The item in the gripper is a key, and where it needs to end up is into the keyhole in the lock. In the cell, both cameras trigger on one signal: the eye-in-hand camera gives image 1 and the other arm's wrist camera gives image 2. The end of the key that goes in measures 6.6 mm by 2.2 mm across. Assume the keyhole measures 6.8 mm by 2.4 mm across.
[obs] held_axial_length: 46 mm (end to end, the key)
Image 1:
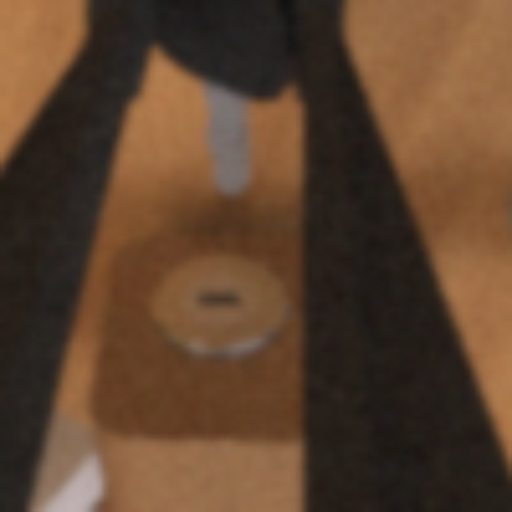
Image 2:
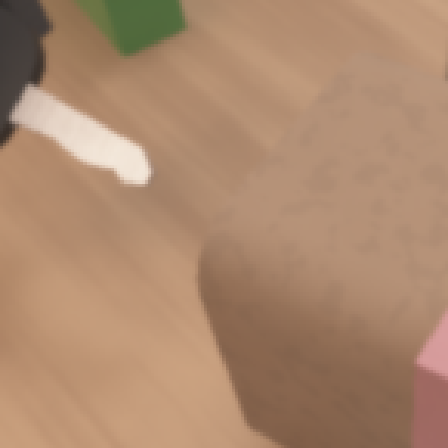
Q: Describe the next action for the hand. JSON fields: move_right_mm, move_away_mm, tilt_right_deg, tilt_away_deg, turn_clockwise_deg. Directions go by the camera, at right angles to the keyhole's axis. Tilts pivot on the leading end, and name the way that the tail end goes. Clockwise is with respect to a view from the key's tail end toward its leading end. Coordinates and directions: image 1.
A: {"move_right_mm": -2.3, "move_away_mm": 3.3, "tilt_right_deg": 1, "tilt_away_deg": 11, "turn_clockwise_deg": -30}
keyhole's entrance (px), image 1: [219, 300]
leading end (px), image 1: [230, 187]
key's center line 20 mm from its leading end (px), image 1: [224, 97]
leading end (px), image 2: [150, 179]
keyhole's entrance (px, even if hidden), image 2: [296, 274]
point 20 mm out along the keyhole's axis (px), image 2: [185, 223]
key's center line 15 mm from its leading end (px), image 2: [69, 132]
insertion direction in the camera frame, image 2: [0.87, 0.42, -0.26]
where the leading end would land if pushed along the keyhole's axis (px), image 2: [303, 248]
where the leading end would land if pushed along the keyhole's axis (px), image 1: [234, 314]
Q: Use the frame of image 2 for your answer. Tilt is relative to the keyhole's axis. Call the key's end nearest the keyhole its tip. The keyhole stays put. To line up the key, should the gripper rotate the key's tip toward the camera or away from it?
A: Rotate the tip 10° toward the camera.
